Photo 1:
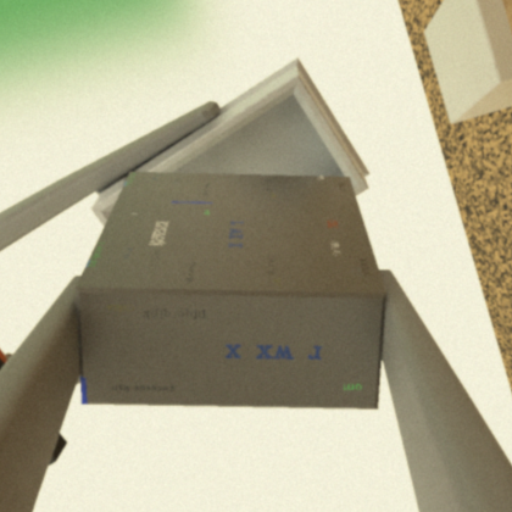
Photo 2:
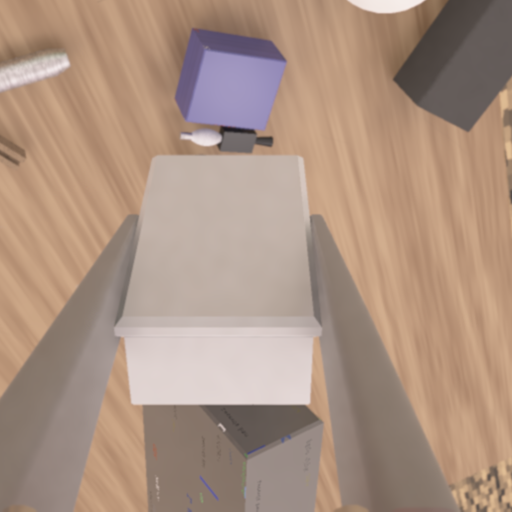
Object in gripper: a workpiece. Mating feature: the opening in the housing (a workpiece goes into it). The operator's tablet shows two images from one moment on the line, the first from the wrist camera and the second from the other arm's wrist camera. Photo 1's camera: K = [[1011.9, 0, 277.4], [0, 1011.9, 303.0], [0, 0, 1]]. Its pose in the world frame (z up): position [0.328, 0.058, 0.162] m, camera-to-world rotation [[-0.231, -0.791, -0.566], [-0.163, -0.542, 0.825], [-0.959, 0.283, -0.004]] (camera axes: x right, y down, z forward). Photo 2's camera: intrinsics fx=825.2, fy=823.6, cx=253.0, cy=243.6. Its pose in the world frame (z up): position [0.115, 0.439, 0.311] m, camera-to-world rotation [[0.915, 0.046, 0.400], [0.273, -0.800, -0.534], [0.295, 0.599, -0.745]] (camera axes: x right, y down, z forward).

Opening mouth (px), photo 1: (229, 198)
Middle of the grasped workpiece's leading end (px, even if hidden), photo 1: (239, 217)
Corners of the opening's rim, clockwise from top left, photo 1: (110, 213), (293, 95), (349, 184), (169, 295)
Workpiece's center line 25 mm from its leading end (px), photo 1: (237, 248)
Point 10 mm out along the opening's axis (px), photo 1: (228, 207)
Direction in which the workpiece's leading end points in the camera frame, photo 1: [-0.02, -0.37, 0.93]
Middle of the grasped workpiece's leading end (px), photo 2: (225, 374)
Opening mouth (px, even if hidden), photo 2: (225, 305)
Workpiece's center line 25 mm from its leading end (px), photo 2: (224, 440)
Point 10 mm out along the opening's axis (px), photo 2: (226, 336)
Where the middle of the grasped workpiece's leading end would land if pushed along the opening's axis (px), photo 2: (223, 295)
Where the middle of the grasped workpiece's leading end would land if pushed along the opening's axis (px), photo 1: (242, 192)

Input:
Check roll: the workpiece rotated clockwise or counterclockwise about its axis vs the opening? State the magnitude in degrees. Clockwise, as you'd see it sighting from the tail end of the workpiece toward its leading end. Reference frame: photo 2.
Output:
34° clockwise

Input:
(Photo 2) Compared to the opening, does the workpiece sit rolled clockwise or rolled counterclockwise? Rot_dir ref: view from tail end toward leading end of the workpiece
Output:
Clockwise

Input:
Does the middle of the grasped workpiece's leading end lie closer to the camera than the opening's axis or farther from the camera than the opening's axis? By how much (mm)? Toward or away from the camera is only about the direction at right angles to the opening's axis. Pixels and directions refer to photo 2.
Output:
4.1 mm farther

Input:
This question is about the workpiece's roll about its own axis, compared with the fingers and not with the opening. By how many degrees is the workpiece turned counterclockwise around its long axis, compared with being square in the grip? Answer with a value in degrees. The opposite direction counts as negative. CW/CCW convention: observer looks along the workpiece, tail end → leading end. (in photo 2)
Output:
-2

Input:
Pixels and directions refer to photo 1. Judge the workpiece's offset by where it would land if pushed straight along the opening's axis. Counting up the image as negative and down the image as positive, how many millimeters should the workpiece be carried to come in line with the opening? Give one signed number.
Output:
+1.7 mm

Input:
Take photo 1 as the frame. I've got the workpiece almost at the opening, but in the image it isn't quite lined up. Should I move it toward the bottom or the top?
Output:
bottom
